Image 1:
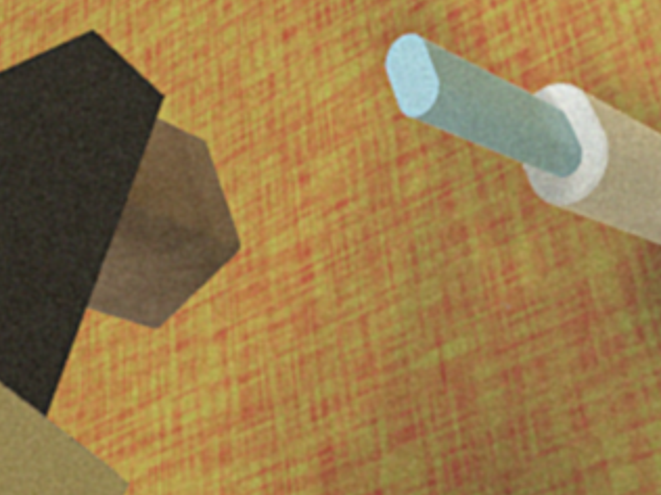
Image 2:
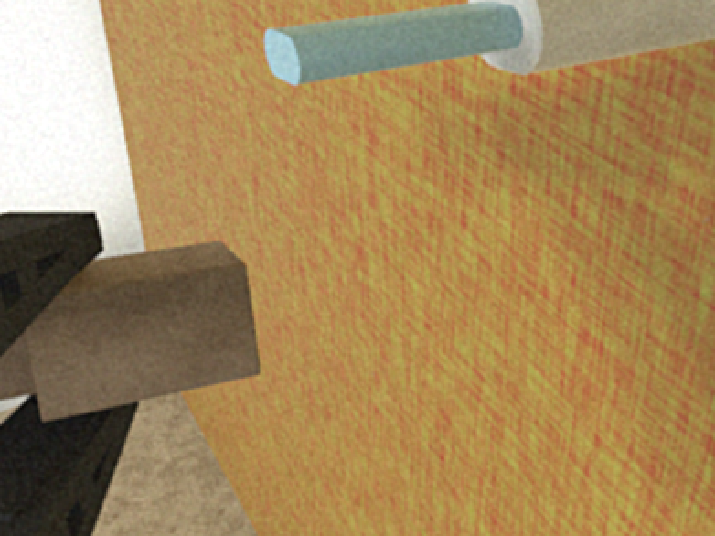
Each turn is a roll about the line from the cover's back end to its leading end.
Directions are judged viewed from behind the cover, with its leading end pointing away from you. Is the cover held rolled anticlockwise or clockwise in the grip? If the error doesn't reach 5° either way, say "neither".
anticlockwise
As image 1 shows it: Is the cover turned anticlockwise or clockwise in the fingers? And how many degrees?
13° anticlockwise
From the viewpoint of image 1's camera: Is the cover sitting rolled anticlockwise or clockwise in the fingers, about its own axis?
anticlockwise
